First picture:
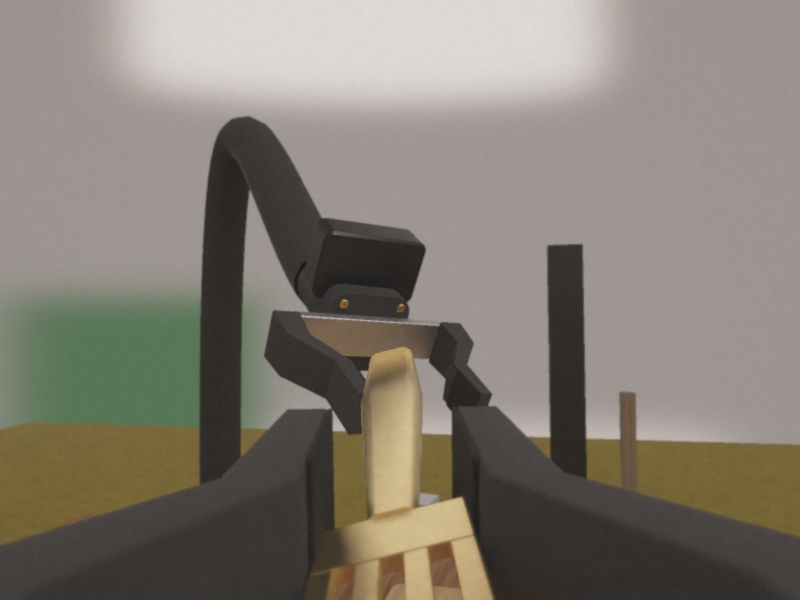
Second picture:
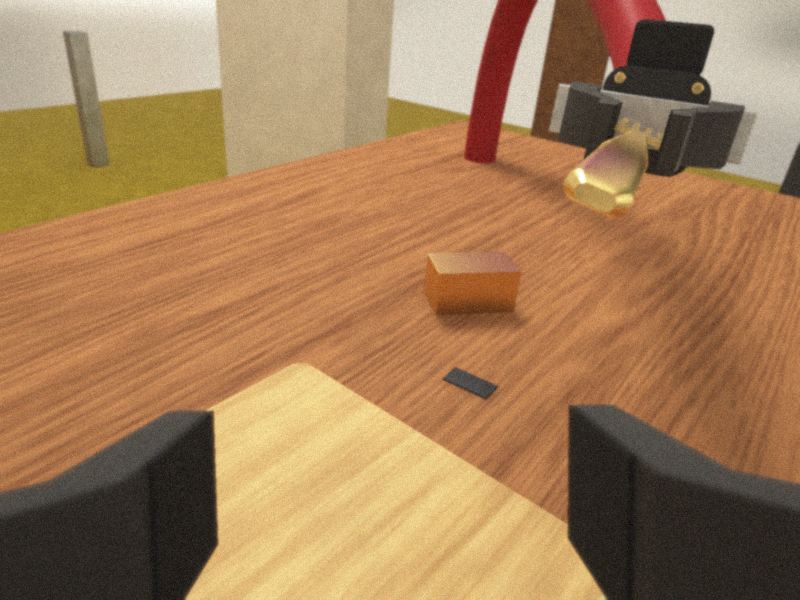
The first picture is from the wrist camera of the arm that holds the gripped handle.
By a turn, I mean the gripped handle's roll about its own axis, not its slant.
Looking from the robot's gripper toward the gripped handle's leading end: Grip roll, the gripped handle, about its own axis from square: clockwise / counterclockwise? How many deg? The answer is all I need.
13° counterclockwise
